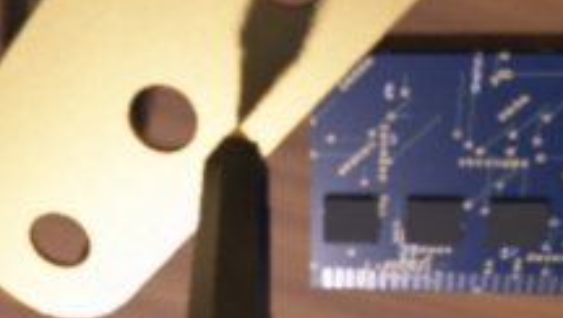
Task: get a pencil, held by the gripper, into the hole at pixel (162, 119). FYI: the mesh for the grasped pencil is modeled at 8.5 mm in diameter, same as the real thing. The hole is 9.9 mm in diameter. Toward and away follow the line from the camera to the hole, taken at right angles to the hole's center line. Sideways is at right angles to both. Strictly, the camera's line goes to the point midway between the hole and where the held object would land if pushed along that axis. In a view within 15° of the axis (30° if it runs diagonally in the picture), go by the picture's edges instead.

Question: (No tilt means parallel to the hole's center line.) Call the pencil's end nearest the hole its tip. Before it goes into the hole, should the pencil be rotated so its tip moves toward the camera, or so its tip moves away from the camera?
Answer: It should be rotated so its tip moves toward the camera.

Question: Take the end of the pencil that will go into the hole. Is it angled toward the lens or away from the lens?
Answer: Away from the lens

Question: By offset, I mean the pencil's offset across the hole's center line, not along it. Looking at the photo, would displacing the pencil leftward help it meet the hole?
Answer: Yes

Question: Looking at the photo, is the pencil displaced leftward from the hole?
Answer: No

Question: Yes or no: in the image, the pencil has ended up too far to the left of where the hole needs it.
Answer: No

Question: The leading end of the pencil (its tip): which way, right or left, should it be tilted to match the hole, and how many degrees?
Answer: Right, 6°
